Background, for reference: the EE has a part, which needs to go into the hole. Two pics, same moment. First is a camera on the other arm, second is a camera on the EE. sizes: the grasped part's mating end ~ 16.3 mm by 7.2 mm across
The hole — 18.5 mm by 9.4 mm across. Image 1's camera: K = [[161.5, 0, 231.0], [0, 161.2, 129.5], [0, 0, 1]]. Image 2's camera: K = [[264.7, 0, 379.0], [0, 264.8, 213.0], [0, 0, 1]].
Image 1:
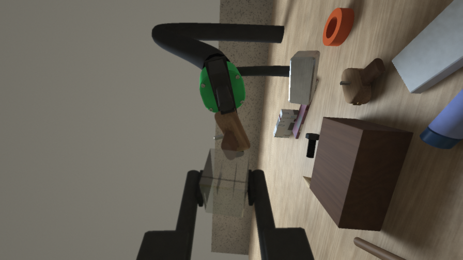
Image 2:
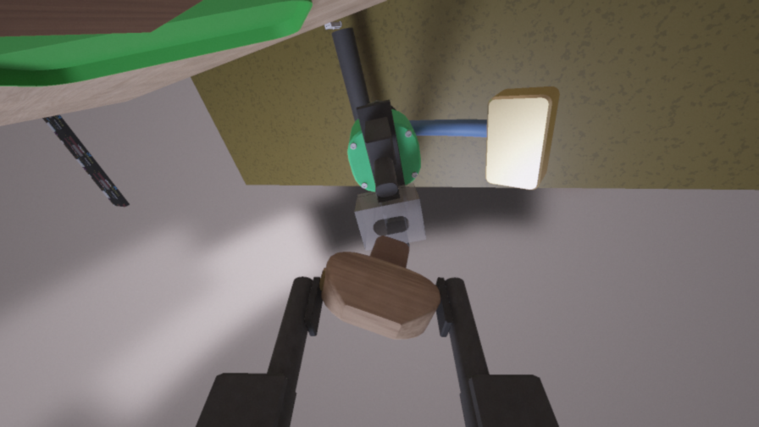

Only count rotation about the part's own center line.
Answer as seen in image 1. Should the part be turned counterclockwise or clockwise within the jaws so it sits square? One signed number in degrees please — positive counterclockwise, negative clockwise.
-14
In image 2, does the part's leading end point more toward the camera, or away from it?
away
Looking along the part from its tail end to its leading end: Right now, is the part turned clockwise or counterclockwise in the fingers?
clockwise
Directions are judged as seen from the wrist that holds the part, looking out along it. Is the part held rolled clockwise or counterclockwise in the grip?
clockwise
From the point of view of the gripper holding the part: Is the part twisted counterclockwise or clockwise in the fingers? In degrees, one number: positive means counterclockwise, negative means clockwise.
-14
